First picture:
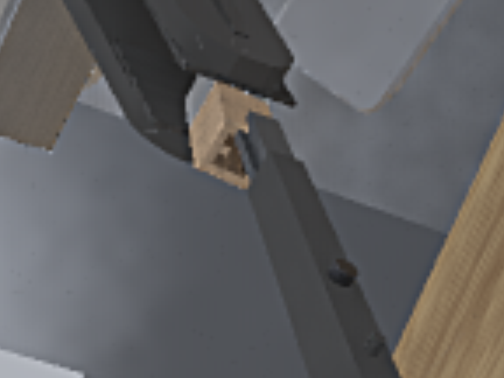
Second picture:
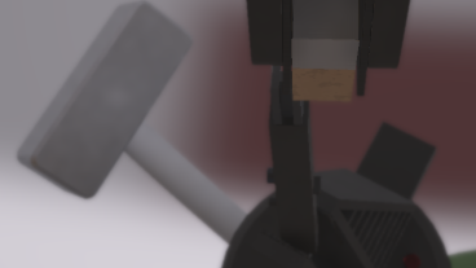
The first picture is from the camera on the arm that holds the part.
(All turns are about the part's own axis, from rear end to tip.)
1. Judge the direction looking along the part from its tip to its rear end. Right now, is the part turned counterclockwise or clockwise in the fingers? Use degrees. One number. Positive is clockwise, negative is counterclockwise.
-27

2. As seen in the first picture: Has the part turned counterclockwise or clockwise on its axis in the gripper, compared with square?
clockwise

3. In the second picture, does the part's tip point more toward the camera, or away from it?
toward
